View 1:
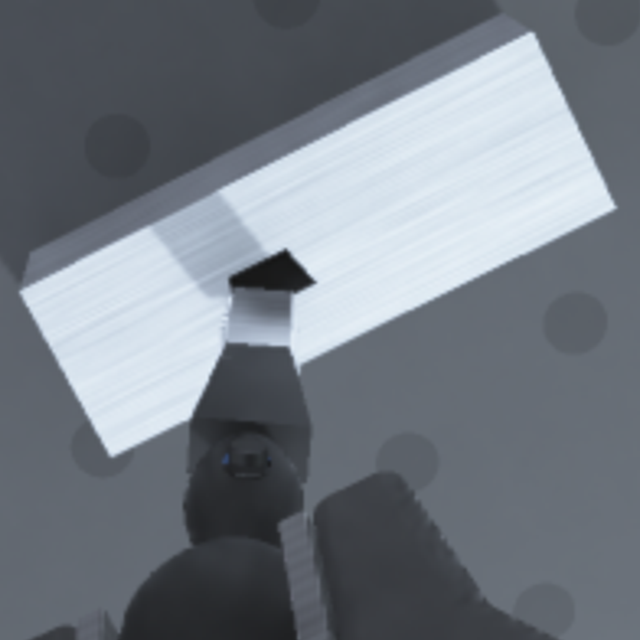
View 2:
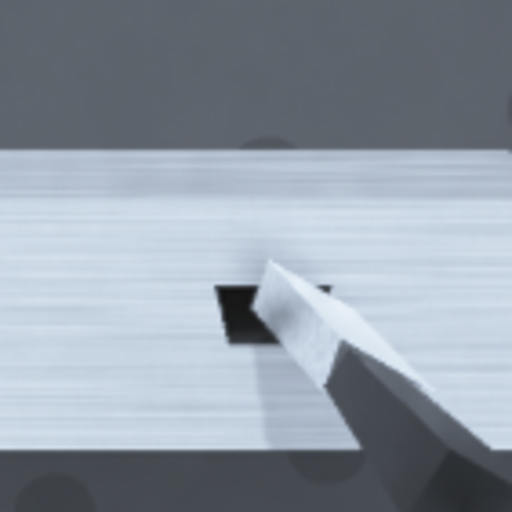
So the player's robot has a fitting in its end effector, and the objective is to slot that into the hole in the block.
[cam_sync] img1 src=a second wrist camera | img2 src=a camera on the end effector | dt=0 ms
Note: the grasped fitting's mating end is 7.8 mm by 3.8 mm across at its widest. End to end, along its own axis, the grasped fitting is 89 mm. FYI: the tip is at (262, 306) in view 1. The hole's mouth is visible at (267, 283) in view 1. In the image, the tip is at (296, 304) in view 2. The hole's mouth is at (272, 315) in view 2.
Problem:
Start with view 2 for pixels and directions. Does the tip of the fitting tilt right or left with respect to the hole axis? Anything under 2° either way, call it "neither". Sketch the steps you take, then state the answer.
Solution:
Tip at (296, 304)
30 mm back along its center line: (428, 449)
If it were straight, that would be at (390, 444)
The difference has a component of 38.3 px right
At about 15.97 px/mm, that's 38.3 / 15.97 = 2.4 mm
Its back end leans asin(2.4 / 30) = 5° that way, so its tip points left
So: Left

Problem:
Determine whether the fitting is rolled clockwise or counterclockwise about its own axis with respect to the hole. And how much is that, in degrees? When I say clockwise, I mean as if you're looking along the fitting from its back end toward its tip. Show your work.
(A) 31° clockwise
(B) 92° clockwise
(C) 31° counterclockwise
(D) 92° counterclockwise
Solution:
Across its tip, its midline runs from (283, 325) to (310, 283)
Matched to the hole, that would run from (295, 328) to (297, 280)
So it's rolled about 31° clockwise
So: A

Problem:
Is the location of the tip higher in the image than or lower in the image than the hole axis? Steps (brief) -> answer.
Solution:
Tip at (296, 304), hole at (272, 315)
Gap along the axis ≈ 1.9 mm
Pushed straight in, it lands at (291, 297)
Its miss has a component of 18.8 px up in the image
Scale that way ≈ 12.6 px/mm
Offset = 18.8 / 12.6 = 1.5 mm
So: Higher

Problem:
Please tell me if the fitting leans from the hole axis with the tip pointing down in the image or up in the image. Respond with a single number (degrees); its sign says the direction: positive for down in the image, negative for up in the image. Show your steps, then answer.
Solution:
Tip at (296, 304)
30 mm back along its center line: (428, 449)
If it were straight, that would be at (390, 444)
The difference has a component of 6.1 px down in the image
At about 15.3 px/mm, that's 6.1 / 15.3 = 0.4 mm
Its back end leans asin(0.4 / 30) = 1° that way, so its tip points up in the image
So: -1
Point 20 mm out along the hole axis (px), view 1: (279, 336)
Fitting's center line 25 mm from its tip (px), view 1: (254, 385)
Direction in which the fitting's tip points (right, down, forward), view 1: [0.08, -0.26, 0.96]
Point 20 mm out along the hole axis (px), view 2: (326, 403)
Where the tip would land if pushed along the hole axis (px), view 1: (261, 302)
